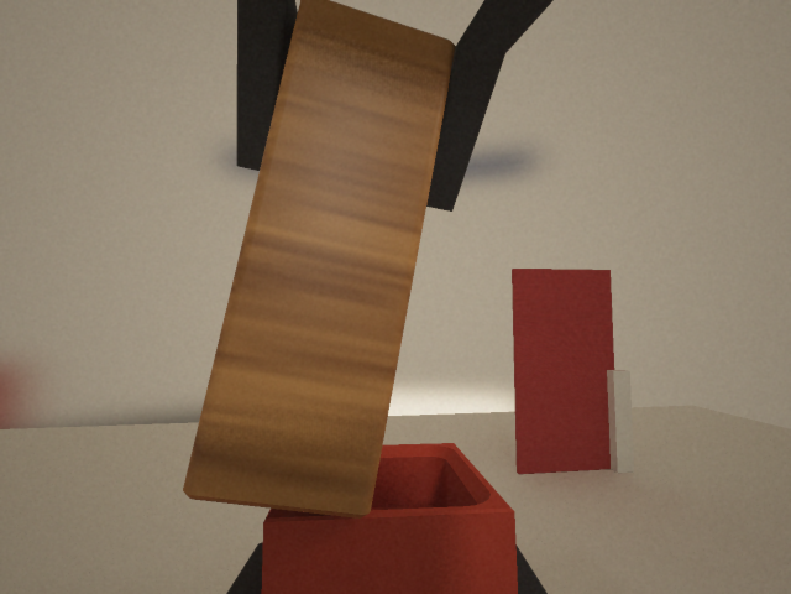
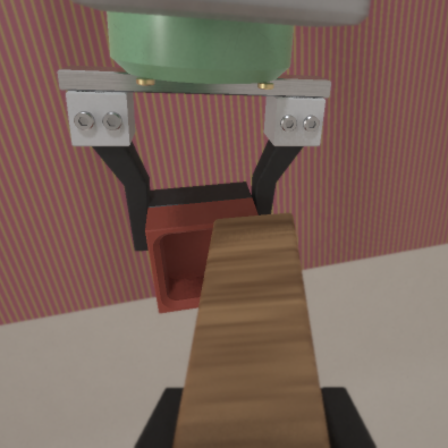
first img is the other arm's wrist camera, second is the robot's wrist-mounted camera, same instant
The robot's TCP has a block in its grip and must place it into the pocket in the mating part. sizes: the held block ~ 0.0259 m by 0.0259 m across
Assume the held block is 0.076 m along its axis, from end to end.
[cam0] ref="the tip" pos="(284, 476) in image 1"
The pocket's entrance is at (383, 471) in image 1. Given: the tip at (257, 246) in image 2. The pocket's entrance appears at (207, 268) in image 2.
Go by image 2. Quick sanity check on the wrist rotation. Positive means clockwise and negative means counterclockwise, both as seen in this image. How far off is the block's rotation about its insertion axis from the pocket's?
-6°
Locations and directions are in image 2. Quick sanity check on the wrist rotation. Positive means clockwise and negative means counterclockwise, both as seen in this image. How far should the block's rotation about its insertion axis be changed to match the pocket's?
6°
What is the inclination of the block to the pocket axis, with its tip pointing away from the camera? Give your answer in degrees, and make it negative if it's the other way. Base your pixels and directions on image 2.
1
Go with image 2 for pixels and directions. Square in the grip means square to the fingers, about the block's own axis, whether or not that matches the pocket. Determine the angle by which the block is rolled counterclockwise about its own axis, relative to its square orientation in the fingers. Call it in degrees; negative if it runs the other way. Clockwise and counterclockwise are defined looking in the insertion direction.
6
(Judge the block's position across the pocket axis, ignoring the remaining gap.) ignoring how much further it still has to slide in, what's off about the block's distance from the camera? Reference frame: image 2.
it's too close
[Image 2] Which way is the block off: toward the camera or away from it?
Toward the camera, 7.0 mm.
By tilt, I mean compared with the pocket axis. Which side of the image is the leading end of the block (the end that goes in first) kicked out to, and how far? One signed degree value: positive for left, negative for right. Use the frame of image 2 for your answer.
-11°
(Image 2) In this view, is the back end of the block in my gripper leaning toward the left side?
Yes
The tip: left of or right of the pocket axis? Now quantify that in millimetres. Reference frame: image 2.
Right, 18.3 mm
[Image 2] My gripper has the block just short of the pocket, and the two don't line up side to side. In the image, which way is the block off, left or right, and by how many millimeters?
Right, 18.3 mm
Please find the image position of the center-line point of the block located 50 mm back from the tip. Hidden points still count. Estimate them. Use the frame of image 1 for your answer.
(344, 193)
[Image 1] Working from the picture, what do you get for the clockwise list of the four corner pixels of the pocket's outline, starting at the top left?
(313, 450), (443, 447), (483, 500), (292, 507)
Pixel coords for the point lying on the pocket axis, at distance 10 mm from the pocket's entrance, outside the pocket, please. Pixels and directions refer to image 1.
(383, 417)
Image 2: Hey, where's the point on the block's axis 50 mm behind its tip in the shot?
(257, 393)
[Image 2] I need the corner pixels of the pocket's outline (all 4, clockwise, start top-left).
(157, 239), (249, 228), (249, 294), (167, 306)
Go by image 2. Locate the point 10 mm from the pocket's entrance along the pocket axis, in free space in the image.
(209, 289)
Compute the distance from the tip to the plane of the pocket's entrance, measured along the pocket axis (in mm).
2.7 mm
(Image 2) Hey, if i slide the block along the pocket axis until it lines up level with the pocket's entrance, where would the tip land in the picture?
(255, 241)
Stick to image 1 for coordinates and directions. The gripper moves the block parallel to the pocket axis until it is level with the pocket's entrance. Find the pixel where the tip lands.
(284, 493)
